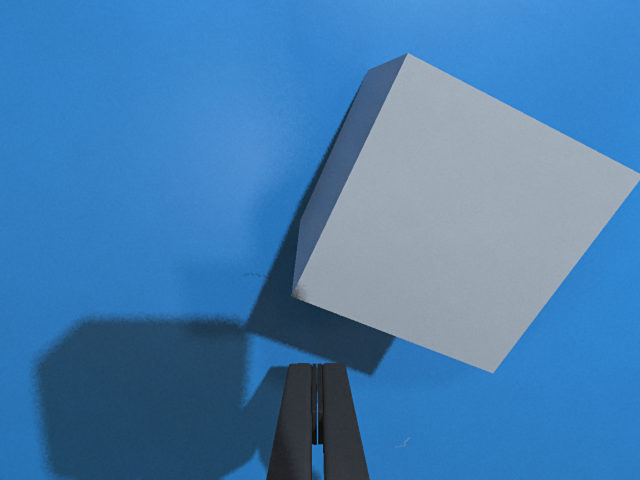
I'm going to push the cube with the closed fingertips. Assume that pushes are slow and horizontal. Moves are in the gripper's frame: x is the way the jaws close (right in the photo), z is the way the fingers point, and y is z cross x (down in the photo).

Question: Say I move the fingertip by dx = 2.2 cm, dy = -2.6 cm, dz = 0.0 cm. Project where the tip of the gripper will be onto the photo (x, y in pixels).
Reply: [423, 277]

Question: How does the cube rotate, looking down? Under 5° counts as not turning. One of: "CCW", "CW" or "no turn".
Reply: CCW

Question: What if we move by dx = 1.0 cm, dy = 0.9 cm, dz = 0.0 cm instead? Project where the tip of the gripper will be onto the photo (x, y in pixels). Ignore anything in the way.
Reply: [358, 407]
